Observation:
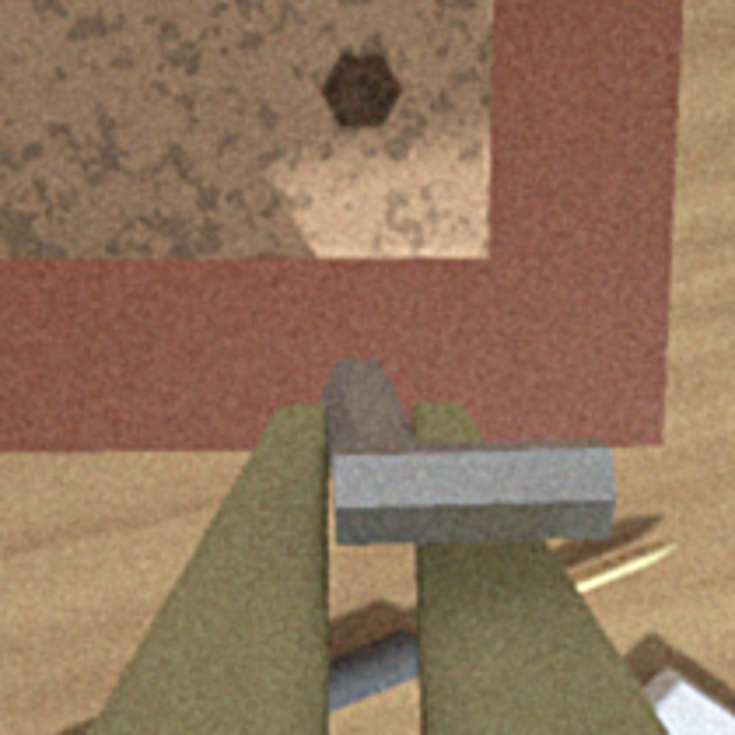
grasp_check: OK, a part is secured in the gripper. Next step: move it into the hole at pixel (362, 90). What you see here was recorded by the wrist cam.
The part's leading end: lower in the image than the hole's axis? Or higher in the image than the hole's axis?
lower
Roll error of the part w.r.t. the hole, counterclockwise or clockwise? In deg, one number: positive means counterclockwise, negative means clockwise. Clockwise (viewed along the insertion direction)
+1.4
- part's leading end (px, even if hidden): [356, 390]
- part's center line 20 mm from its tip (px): [368, 430]
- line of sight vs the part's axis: 9.8°
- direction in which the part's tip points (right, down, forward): [-0.03, -0.20, 0.98]
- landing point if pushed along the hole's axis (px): [353, 382]
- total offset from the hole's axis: 27.5 mm
